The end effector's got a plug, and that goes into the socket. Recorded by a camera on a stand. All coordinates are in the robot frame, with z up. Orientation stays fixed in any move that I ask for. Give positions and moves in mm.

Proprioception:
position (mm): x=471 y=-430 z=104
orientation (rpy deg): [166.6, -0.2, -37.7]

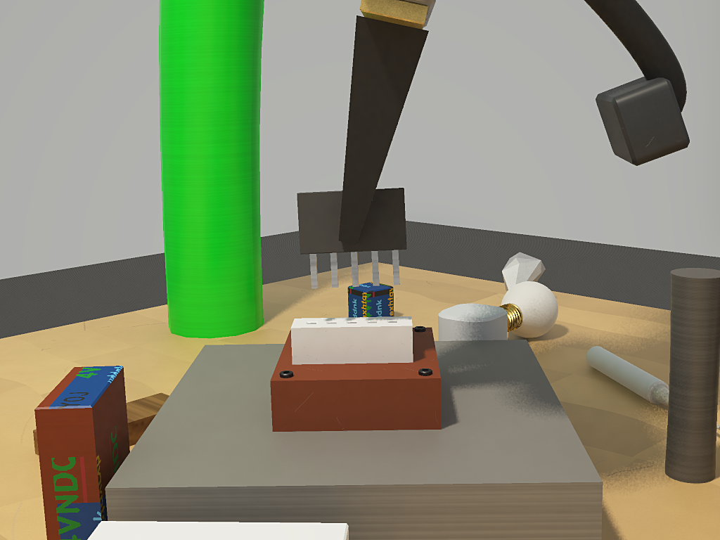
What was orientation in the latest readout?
[166.6, -0.2, -37.7]
